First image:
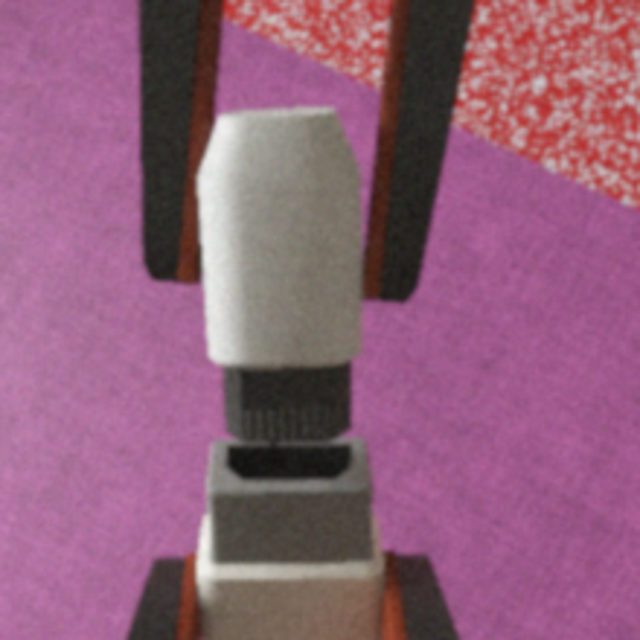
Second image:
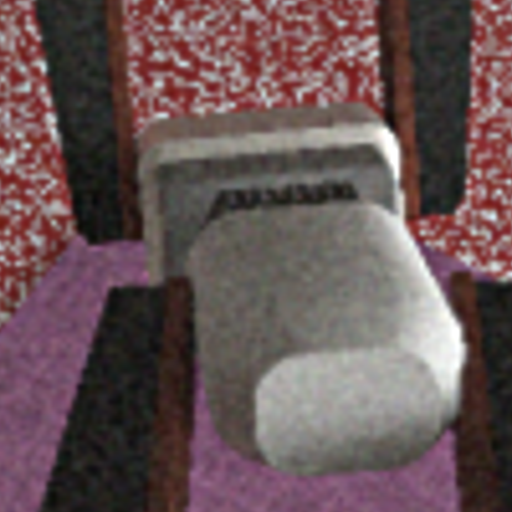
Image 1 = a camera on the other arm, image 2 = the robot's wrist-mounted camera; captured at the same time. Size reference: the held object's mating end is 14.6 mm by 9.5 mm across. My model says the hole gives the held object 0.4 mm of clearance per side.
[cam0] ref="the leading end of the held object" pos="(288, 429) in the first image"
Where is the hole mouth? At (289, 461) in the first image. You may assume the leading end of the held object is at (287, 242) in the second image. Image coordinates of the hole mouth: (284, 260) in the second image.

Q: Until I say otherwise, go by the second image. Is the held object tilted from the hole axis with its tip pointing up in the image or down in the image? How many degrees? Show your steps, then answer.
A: Tip at (287, 242)
30 mm back along its center line: (338, 385)
If it were straight, that would be at (327, 345)
The difference has a component of 40.4 px down in the image
At about 14.67 px/mm, that's 40.4 / 14.67 = 2.8 mm
Its tail end leans asin(2.8 / 30) = 5° that way, so its tip points up in the image
So: up, 5°
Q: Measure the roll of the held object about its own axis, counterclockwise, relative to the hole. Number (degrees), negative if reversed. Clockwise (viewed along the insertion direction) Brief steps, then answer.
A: Across its tip, its midline runs from (195, 248) to (379, 235)
Matched to the hole, that would run from (195, 250) to (379, 233)
So it's rolled about 1° clockwise
So: -1
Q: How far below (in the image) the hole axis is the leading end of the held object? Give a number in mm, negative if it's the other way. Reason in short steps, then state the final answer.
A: Tip at (287, 242), hole at (284, 260)
Gap along the axis ≈ 5.5 mm
Pushed straight in, it lands at (281, 227)
Its miss has a component of 33.8 px up in the image
Scale that way ≈ 11.97 px/mm
Offset = 33.8 / 11.97 = 2.8 mm
So: -2.8
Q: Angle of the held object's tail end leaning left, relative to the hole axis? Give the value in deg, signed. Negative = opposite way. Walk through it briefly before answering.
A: Tip at (287, 242)
30 mm back along its center line: (338, 385)
If it were straight, that would be at (327, 345)
The difference has a component of 12.3 px right
At about 15.23 px/mm, that's 12.3 / 15.23 = 0.8 mm
Its tail end leans asin(0.8 / 30) = 2° that way, so its tip points left
So: -2
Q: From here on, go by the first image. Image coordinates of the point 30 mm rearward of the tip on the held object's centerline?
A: (279, 159)
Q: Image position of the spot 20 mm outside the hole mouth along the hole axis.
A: (286, 300)
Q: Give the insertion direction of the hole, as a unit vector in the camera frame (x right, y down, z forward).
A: [0.03, 0.87, 0.49]
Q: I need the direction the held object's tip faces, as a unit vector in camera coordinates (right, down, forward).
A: [0.05, 0.91, 0.41]
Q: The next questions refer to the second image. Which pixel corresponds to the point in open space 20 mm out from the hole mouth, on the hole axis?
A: (307, 324)
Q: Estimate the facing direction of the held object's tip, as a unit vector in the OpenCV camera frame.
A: [-0.06, -0.34, 0.94]
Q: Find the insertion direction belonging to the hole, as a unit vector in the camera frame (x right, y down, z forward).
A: [-0.03, -0.25, 0.97]
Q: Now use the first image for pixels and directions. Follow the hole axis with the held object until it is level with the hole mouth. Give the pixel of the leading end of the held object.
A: (289, 472)
